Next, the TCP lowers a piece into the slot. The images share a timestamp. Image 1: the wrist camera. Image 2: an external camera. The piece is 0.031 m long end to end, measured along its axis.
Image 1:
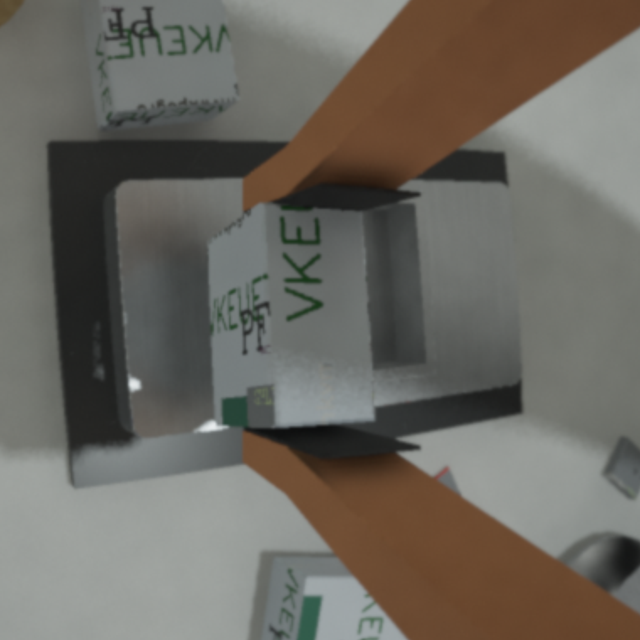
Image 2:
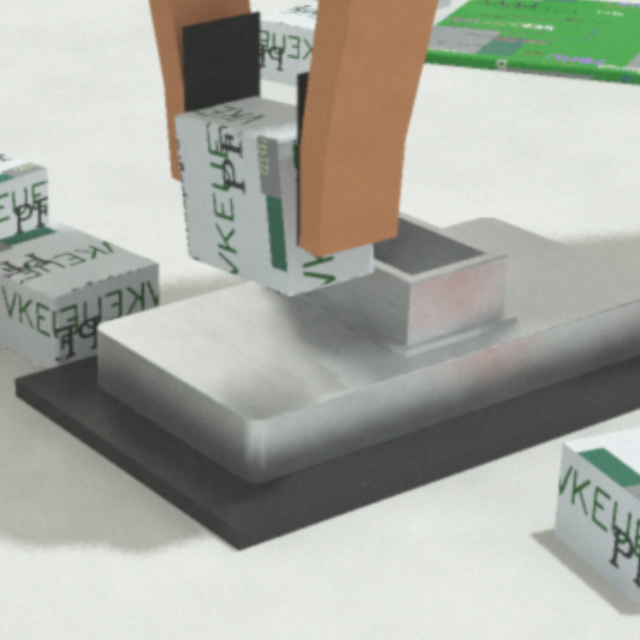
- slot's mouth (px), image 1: (385, 285)
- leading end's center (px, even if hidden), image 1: (255, 332)
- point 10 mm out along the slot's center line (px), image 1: (410, 283)
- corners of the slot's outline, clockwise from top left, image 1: (341, 202), (415, 202), (426, 363), (353, 372)
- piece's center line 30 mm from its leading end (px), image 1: (318, 313)
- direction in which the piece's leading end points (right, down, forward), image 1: [-0.37, 0.12, 0.92]
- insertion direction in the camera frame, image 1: [-0.41, 0.00, 0.91]
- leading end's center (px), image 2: (278, 266)
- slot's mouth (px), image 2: (387, 237)
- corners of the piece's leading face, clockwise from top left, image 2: (192, 258), (267, 238), (370, 273), (290, 296)
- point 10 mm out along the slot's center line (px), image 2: (389, 193)
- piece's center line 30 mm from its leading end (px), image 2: (266, 121)
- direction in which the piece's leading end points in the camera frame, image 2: [0.13, 0.93, 0.35]
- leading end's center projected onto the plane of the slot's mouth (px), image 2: (278, 286)
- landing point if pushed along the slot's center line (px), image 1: (247, 332)

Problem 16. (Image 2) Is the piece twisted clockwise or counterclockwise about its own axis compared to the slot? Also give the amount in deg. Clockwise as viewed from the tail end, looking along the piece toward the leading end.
clockwise, 4°

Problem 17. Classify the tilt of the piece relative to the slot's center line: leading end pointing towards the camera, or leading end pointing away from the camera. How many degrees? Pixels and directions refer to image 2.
towards, 5°

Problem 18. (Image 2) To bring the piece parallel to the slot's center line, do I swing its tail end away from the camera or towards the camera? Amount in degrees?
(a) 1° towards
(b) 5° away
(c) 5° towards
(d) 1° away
c

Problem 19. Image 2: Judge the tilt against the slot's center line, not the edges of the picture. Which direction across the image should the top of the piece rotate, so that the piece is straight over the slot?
Right

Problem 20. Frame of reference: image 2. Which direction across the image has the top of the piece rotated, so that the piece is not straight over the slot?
Left

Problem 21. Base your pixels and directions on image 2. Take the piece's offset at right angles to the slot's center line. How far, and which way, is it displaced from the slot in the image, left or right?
22 mm left

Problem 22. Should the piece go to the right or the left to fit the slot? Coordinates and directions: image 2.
It should go to the right.

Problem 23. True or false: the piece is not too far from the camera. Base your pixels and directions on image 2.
True

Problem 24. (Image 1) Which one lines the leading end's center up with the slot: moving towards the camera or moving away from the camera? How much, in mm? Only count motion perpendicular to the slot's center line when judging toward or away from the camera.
away, 35 mm

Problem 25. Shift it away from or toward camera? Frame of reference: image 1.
Away
